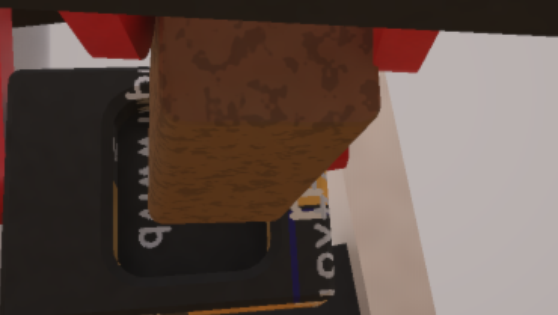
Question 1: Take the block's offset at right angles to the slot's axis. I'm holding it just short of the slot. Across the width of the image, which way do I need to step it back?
To the left.
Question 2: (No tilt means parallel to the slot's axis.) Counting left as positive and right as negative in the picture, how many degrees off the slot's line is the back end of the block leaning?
-5°
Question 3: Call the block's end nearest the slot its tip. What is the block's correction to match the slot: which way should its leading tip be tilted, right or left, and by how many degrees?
Right, 5 degrees
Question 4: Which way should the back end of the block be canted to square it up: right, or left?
It should be canted left.
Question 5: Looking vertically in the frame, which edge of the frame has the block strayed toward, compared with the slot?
The top edge
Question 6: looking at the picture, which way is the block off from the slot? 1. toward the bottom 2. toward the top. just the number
2
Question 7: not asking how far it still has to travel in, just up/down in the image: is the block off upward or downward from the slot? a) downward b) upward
b
